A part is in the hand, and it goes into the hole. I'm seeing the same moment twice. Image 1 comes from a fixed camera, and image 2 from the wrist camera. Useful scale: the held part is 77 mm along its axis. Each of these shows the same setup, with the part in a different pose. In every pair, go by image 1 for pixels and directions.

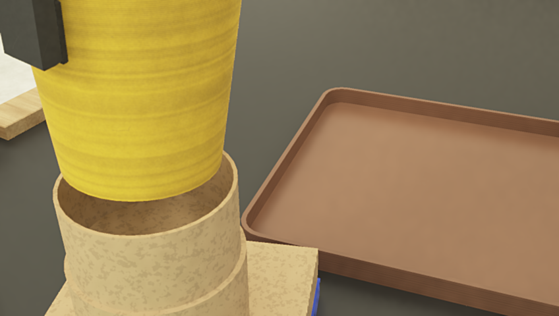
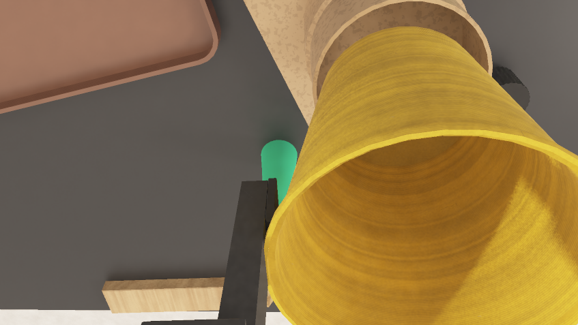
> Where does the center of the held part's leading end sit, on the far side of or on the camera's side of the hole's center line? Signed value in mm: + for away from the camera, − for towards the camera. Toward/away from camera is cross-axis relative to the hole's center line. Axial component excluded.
3.2
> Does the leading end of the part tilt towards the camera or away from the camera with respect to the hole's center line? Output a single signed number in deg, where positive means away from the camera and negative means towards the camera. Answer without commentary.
-3.1
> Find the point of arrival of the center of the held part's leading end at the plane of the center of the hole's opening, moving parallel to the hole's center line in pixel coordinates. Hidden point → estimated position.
(145, 174)
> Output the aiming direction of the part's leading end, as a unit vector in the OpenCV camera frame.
[-0.04, 0.87, 0.49]

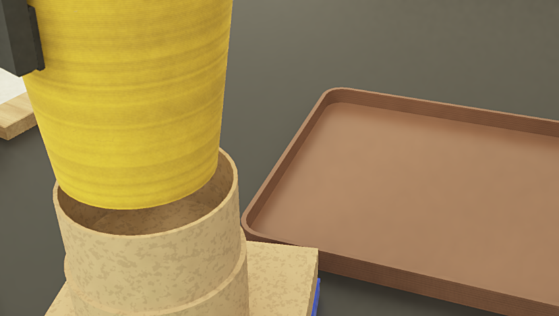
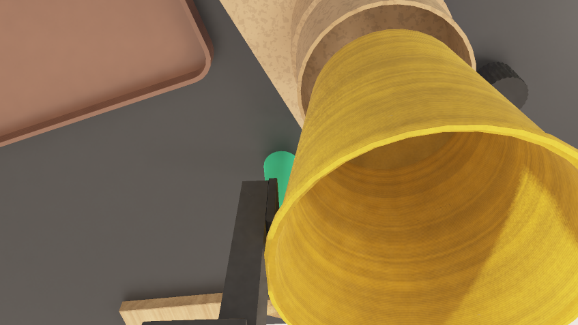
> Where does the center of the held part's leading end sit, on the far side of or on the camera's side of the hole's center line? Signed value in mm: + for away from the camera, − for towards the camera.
2.1
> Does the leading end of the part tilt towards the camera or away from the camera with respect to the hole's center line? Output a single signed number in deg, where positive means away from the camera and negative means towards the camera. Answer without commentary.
-1.4
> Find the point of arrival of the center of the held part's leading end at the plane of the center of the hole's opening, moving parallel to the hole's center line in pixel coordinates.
(140, 177)
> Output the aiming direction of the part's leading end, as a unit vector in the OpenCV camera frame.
[-0.02, 0.85, 0.52]

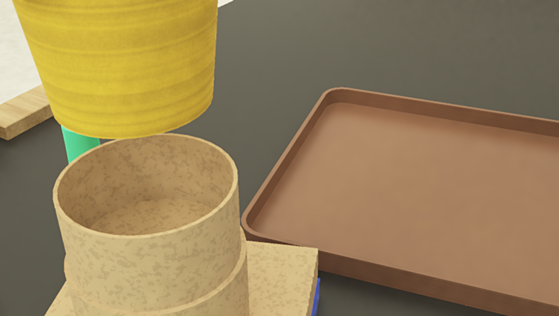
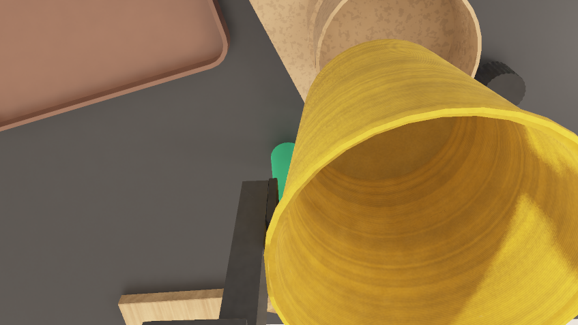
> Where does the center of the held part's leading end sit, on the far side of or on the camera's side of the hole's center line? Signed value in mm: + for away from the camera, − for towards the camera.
15.2
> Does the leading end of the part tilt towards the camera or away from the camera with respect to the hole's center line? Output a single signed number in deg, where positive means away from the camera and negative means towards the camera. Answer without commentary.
0.0
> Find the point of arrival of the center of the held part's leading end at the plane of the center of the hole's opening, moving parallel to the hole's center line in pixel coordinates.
(142, 156)
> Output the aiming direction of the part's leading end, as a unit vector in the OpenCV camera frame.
[0.01, 0.84, 0.55]
